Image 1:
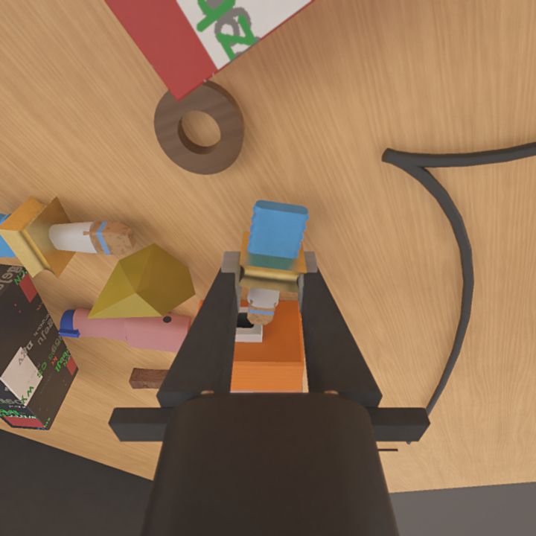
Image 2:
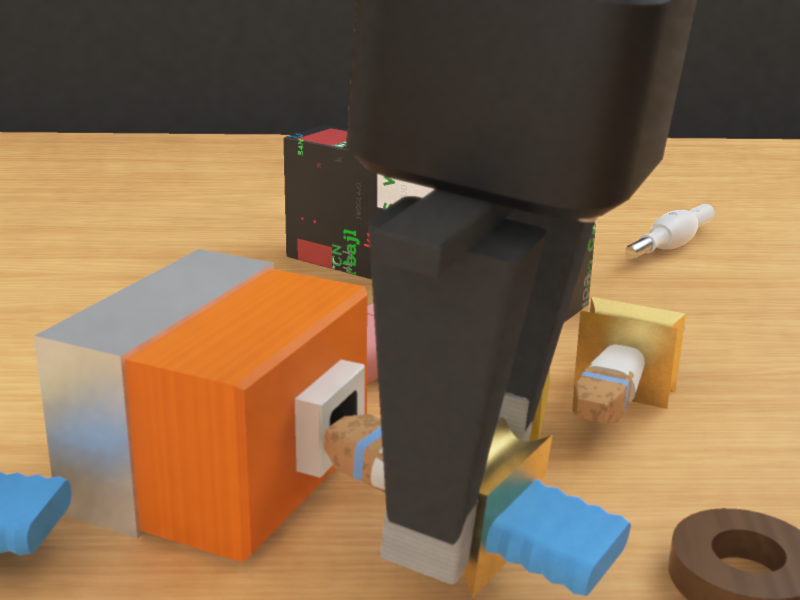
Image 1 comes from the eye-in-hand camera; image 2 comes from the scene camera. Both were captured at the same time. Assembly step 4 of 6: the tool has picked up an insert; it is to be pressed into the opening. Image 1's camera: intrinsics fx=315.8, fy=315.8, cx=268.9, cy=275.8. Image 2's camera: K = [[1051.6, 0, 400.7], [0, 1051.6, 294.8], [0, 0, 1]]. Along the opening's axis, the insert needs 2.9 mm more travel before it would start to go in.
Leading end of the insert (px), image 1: (258, 320)
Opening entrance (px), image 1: (241, 320)
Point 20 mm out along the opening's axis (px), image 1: (238, 298)
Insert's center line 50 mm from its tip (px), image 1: (272, 253)
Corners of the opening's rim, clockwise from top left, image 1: (230, 312), (254, 313), (253, 327), (228, 327)
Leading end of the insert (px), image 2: (334, 432)
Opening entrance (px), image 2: (343, 420)
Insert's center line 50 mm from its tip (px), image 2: (507, 511)
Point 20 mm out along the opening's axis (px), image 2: (413, 436)
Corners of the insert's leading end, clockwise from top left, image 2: (325, 429), (345, 415), (344, 435), (323, 450)
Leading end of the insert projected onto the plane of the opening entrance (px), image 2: (324, 430)
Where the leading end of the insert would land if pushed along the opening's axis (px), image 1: (258, 323)

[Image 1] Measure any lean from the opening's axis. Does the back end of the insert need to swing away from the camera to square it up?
No

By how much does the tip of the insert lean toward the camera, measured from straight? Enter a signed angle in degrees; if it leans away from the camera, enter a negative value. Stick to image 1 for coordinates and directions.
4°

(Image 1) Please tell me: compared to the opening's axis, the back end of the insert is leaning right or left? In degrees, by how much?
Right, 10°

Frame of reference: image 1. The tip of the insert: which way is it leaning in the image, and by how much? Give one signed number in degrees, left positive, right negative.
10°

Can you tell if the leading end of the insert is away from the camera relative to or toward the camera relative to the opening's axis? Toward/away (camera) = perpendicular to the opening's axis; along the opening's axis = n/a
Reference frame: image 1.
Toward

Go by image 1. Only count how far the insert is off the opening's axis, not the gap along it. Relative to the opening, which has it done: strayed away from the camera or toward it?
toward
